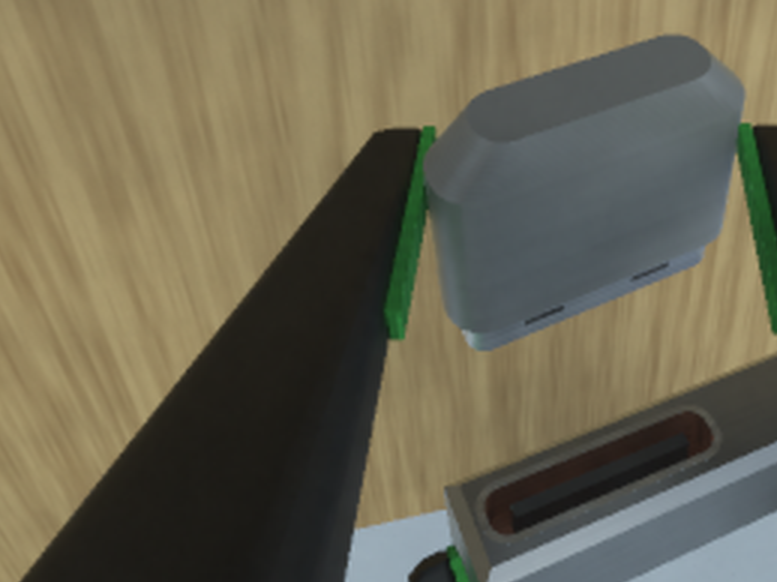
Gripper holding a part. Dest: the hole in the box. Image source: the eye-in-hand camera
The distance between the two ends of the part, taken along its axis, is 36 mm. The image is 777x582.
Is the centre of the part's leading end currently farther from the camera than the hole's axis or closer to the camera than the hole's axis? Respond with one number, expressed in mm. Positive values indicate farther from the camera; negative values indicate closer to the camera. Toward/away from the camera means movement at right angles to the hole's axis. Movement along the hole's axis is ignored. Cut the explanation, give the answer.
8
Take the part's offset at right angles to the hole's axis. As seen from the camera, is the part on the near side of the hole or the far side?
far
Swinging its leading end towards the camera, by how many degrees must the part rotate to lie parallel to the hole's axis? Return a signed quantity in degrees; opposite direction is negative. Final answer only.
7
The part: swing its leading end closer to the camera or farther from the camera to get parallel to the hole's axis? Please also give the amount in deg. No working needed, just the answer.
7 deg closer
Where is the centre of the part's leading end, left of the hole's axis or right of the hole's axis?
Left
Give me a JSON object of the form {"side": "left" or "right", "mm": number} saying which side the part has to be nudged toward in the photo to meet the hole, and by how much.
{"side": "right", "mm": 2}
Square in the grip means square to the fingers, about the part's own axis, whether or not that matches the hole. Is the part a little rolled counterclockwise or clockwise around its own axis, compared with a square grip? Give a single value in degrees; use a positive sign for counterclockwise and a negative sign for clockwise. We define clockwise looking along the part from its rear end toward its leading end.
26
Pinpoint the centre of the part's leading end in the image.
x=586, y=287
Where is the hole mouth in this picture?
x=602, y=469
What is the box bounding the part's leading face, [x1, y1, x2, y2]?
[462, 231, 700, 350]
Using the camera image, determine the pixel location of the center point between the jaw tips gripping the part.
x=588, y=136
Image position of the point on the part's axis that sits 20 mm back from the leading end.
x=589, y=185
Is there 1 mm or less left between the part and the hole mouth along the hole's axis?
No
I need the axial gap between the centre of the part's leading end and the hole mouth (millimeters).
29
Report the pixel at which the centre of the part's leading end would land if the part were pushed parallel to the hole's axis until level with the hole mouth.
x=586, y=421
